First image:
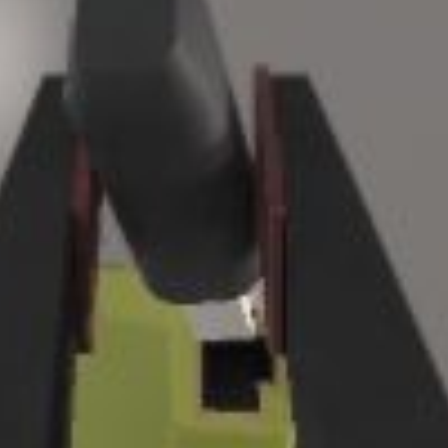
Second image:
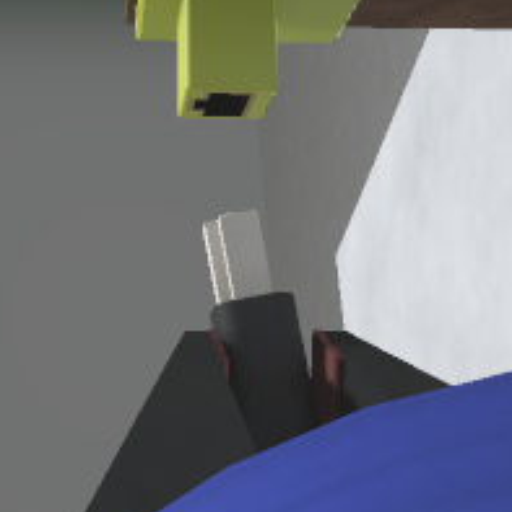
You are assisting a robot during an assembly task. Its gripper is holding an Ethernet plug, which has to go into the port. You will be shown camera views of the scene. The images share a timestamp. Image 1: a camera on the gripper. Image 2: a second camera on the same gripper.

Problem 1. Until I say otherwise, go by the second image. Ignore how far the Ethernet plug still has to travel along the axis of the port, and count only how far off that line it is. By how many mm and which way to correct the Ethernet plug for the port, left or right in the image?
1 mm left
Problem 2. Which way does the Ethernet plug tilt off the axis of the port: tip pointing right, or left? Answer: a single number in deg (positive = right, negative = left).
-10
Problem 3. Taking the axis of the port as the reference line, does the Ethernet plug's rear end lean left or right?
Right
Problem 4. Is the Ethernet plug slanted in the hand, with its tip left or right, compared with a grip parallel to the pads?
Left
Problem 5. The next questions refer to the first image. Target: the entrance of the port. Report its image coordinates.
[229, 357]
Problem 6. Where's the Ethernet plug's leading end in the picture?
[222, 286]
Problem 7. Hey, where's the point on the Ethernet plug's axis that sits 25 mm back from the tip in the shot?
[185, 183]
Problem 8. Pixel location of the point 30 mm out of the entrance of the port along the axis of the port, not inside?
[234, 251]
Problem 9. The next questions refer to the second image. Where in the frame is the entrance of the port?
[226, 105]
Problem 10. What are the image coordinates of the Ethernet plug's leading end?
[234, 219]
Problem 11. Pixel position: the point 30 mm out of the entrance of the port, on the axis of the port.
[228, 270]
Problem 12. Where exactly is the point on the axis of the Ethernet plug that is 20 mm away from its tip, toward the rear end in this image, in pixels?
[255, 330]
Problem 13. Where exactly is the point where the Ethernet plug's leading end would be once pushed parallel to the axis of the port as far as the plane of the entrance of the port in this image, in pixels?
[232, 105]
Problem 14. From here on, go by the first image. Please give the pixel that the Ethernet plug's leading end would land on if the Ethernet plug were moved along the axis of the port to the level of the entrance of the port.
[220, 358]
